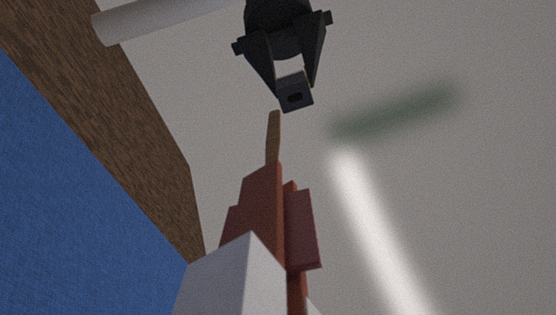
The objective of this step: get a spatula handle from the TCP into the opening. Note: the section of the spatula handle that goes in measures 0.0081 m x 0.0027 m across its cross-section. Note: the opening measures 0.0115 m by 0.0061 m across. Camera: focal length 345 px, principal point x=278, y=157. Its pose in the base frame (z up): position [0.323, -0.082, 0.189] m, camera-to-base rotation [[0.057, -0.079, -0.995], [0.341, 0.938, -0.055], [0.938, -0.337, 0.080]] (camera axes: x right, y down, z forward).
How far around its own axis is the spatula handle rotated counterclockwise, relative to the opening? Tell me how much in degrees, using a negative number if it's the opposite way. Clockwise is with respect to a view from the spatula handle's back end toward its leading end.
-4
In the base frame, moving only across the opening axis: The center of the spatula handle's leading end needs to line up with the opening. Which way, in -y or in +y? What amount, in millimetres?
-y, 0.5 mm
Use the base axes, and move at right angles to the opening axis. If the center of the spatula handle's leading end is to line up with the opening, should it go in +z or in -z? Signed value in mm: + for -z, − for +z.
-15.0
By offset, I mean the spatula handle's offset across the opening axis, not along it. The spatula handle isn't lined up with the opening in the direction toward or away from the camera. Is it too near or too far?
Too far
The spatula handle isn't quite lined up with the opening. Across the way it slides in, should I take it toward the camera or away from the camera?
toward
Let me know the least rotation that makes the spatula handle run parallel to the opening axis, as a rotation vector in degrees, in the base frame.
[0, 0, 2]
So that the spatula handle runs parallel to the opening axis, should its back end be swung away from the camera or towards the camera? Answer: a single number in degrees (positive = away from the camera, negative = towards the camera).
2
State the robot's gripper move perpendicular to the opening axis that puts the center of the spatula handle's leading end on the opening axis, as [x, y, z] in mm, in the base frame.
[3.9, -0.5, 15.0]
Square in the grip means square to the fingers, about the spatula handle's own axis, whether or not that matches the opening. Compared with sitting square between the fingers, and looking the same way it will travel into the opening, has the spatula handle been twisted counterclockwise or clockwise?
clockwise
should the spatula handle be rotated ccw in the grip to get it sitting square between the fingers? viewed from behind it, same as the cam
yes
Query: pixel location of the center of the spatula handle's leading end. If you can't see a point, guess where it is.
x=274, y=111
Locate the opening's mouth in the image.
x=295, y=97
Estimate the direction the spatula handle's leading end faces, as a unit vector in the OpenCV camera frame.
[0.01, -0.39, 0.92]
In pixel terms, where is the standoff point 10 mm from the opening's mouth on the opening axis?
x=295, y=101
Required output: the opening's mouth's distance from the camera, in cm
24.8 cm
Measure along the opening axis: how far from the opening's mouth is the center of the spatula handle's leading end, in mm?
Unclear at this size: roughly 0 to 17 mm. A closer look would help.
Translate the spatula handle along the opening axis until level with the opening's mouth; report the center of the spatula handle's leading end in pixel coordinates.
x=275, y=106
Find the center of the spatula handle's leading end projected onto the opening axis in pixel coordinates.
x=295, y=102
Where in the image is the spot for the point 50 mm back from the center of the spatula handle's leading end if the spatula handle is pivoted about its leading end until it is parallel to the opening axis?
x=274, y=138
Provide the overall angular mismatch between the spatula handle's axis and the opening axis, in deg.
2 deg
